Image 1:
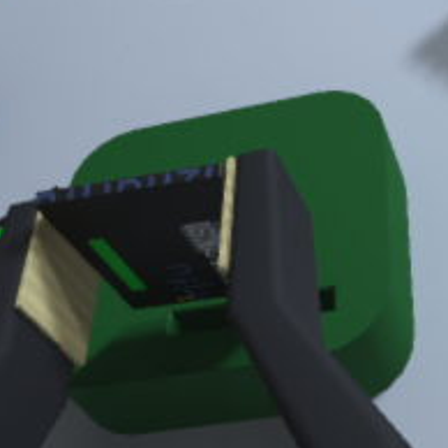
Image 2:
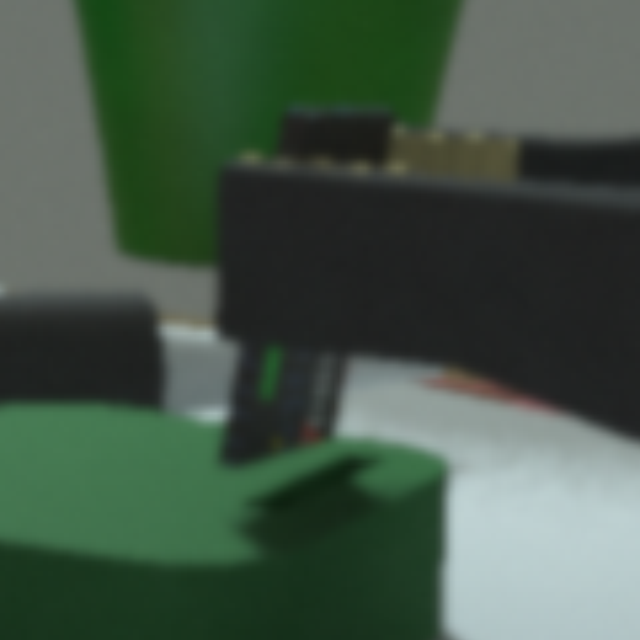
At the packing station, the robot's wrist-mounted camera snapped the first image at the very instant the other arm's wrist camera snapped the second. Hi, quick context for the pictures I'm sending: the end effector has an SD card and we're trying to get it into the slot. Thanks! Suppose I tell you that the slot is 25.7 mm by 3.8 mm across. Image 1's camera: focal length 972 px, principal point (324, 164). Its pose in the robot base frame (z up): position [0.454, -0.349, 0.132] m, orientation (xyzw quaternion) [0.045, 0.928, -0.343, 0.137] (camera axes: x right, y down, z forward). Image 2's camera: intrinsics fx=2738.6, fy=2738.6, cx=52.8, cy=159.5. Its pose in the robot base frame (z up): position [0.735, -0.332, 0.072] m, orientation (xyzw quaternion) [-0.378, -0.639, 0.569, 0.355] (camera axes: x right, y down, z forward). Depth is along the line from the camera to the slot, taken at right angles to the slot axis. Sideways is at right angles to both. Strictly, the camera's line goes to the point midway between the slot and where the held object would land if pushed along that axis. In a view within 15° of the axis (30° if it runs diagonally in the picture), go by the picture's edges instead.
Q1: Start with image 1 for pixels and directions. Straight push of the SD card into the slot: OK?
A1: Not yet. Swing the SD card's back end 8.7° to the far side, pivoting on its leading end. Shift the SD card 3 mm right and 4 mm to the near side. Then push it straight in.
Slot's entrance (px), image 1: (250, 311)
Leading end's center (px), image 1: (210, 293)
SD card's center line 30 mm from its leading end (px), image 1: (132, 192)
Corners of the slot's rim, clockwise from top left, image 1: (171, 312), (333, 287), (333, 309), (168, 334)
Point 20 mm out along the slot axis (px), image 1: (198, 233)
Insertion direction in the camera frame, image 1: [0.28, 0.62, 0.73]
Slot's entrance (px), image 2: (316, 480)
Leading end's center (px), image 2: (277, 452)
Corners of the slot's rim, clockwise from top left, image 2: (242, 504), (347, 454), (384, 458), (281, 509)
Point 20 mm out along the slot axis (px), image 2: (323, 268)
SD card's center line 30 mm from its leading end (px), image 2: (338, 132)
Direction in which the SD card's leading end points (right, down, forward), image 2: [-0.18, 0.98, 0.11]
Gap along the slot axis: 3 mm
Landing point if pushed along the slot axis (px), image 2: (276, 488)
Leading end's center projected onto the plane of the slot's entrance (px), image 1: (219, 305)
